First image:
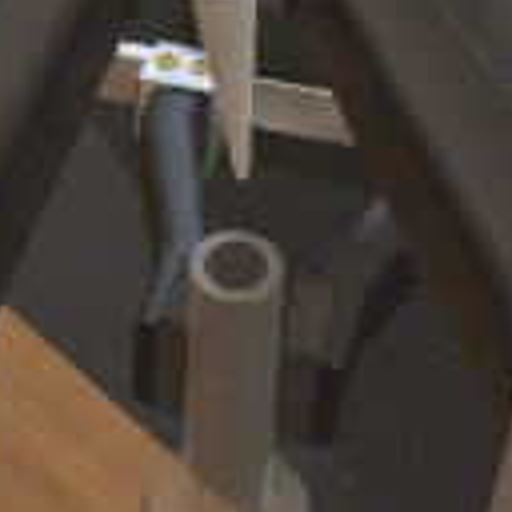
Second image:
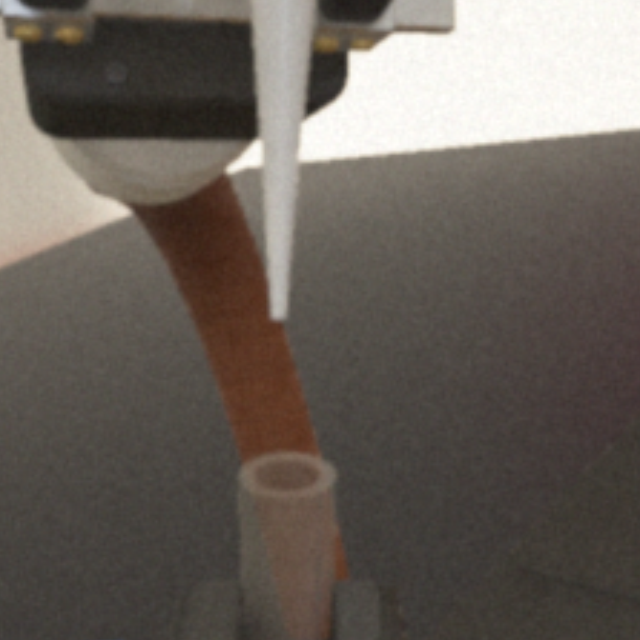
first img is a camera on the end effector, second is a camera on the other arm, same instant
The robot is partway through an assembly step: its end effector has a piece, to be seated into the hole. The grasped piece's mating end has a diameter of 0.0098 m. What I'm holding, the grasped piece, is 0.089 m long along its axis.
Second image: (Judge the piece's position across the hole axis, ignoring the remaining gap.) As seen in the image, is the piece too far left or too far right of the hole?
Too far left
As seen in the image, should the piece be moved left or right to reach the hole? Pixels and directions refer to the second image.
Right
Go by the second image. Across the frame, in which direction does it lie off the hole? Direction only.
left
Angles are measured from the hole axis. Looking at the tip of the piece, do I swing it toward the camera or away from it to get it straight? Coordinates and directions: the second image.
Away
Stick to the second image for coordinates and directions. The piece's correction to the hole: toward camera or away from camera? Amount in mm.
Toward camera, 4.8 mm.
